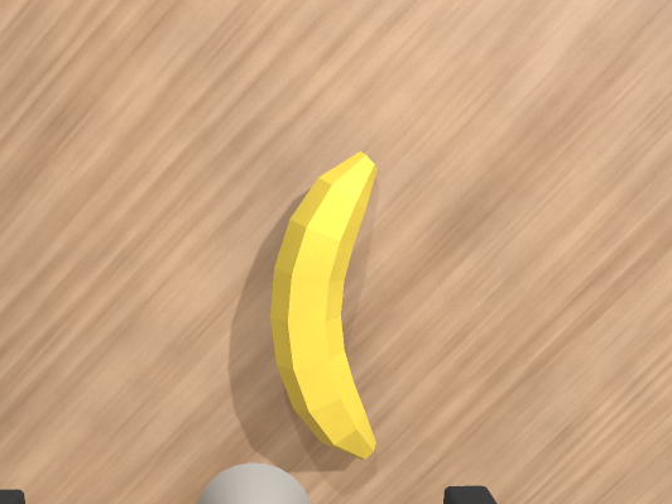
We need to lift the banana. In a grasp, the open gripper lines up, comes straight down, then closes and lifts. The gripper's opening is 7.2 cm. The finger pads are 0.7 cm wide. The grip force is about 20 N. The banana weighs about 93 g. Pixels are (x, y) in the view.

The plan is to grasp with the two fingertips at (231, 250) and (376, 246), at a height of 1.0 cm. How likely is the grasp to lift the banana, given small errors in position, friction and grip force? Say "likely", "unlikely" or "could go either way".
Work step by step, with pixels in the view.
Way in: clear.
The fingers overlap it by 2.0 cm from their tips.
Width at the pads: 3.6 cm
Once gripped, the pads press on it about 5° from head-on.
Weight: about 93 g
Center of mass: (320, 315), 3.4 cm horizontally from the middle of where it's gripped
The pads can hold that.
Answer: likely
